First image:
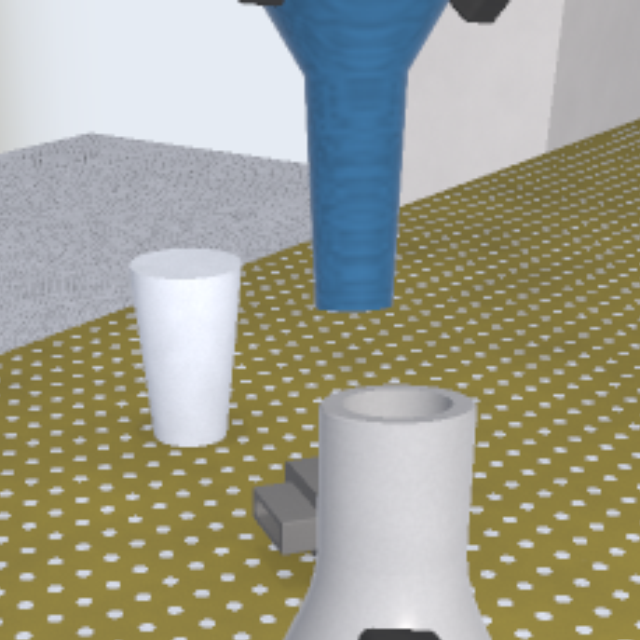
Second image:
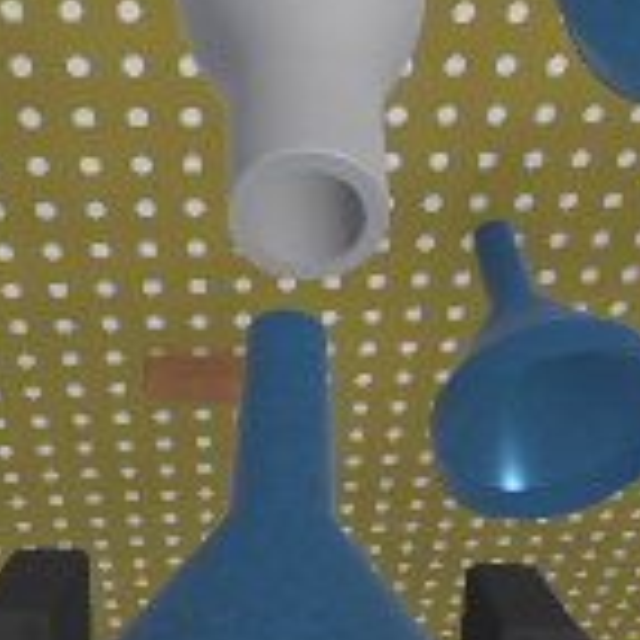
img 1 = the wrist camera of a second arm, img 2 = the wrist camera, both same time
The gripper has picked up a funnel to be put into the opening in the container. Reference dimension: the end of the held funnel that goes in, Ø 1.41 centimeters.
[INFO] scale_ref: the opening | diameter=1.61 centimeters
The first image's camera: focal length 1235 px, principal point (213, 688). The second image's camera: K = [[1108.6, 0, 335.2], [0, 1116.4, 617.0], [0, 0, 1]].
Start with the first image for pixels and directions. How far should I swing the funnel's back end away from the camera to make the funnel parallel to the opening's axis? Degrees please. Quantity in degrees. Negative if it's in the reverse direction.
-3

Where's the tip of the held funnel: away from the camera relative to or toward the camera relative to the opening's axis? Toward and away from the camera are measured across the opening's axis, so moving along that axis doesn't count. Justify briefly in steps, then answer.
The first image: tip at (353, 306), opening at (397, 402)
The second image: tip at (286, 337), opening at (307, 220)
Let g be the gap along the axis, d the offset away from the first image's camera, and s the offset to the right in the first image
s ≈ -6.7 mm
In the first image it looks 13.7 mm out along the axis: 0.97 g + 0.25 d = 13.7
In the second image it looks -3.4 mm across the axis (right is positive): -0.89 d - 0.46 s = -3.4
Solving: g = 12.2 mm, d = 7.3 mm
So: Away

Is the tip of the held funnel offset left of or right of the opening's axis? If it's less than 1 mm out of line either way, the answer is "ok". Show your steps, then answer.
Tip at (353, 306), opening at (397, 402)
Gap along the axis ≈ 12.3 mm
Pushed straight in, it lands at (351, 390)
Its miss has a component of 45.8 px left
Scale that way ≈ 6.83 px/mm
Offset = 45.8 / 6.83 = 6.7 mm
So: Left

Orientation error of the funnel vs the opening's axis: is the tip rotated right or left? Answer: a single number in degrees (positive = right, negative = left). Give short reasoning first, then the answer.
Tip at (353, 306)
30 mm back along its center line: (355, 77)
If it were straight, that would be at (358, 77)
The difference has a component of 3.2 px left
At about 7.43 px/mm, that's 3.2 / 7.43 = 0.4 mm
Its back end leans asin(0.4 / 30) = 1° that way, so its tip points right
So: 1
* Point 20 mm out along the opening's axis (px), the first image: (403, 258)
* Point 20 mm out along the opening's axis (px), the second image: (311, 330)
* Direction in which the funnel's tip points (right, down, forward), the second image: [0.01, -0.89, 0.45]
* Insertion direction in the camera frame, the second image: [-0.04, -0.87, 0.48]
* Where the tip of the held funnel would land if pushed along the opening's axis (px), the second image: (285, 273)
